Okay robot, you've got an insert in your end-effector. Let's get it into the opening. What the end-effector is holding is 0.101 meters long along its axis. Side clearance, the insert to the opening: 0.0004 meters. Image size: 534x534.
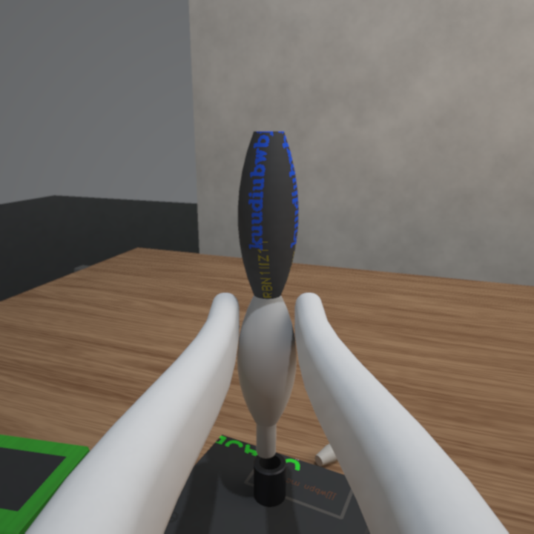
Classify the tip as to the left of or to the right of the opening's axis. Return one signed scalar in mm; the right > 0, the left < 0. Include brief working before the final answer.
Tip at [266, 451], opening at [269, 461]
Gap along the axis ≈ 5.6 mm
Pushed straight in, it lands at [266, 465]
Its miss has a component of 4.0 px to the left
Scale that way ≈ 2.97 px/mm
Offset = 4.0 / 2.97 = 1.3 mm
=> -1.3
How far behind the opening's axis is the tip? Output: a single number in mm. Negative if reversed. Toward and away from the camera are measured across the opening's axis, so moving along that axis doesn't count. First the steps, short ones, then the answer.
Tip at [266, 451], opening at [269, 461]
Gap along the axis ≈ 5.6 mm
Pushed straight in, it lands at [266, 465]
Its miss has a component of 3.7 px toward the viewer
Scale that way ≈ 2.11 px/mm
Offset = 3.7 / 2.11 = 1.8 mm
=> -1.8
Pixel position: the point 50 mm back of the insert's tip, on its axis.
[267, 311]
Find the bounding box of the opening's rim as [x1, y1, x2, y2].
[259, 454, 280, 469]
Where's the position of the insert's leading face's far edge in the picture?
[266, 445]
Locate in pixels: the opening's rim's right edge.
[280, 461]
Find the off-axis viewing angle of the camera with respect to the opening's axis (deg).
50°
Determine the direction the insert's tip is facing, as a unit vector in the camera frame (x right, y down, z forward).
[-0.01, 0.96, 0.29]
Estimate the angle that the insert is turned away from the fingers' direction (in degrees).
90°
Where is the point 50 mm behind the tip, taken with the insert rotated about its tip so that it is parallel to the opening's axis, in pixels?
[266, 311]
